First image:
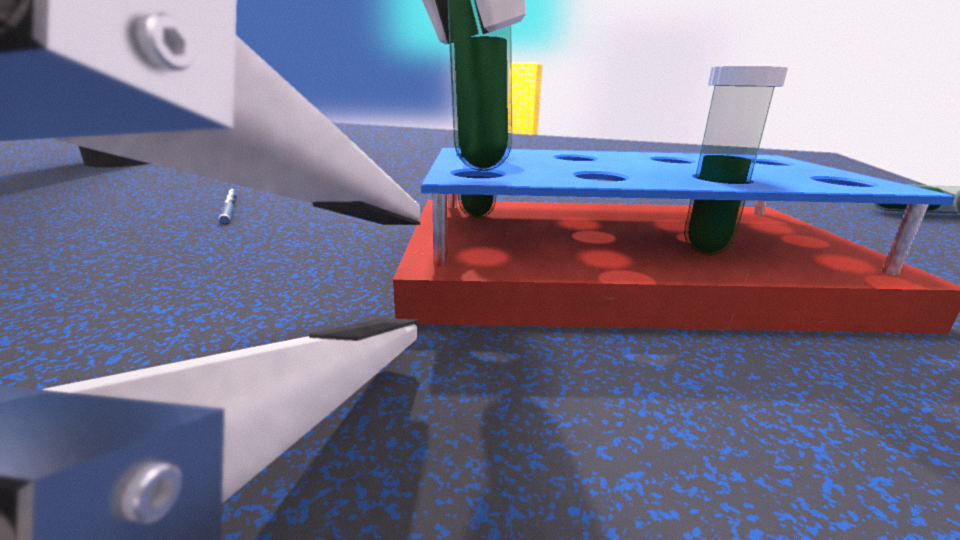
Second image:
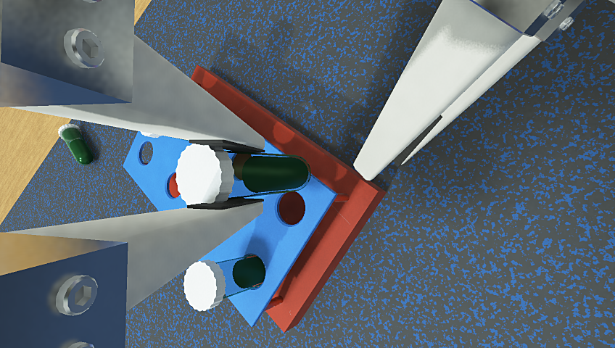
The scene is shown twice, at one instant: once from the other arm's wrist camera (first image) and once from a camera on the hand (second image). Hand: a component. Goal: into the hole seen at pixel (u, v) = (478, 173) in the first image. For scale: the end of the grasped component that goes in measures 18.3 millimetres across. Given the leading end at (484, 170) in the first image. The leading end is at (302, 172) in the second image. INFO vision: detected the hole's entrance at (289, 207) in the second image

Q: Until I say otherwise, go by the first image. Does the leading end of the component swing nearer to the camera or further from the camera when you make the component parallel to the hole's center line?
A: further
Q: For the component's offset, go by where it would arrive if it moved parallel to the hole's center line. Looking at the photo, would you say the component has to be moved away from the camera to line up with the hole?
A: Yes
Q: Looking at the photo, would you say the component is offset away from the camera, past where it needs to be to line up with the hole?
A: No
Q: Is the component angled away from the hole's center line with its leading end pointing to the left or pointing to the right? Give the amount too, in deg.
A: 3° right
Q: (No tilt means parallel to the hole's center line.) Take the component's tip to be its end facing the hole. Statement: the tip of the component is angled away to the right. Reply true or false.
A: true
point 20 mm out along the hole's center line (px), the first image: (479, 115)
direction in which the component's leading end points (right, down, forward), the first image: [0.03, 0.95, 0.30]
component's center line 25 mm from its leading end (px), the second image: (273, 173)
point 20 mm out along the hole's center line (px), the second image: (267, 208)
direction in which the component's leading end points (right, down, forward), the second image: [0.51, -0.02, 0.86]
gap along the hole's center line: 4.6 mm
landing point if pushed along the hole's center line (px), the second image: (306, 173)
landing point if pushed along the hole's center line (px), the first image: (483, 185)
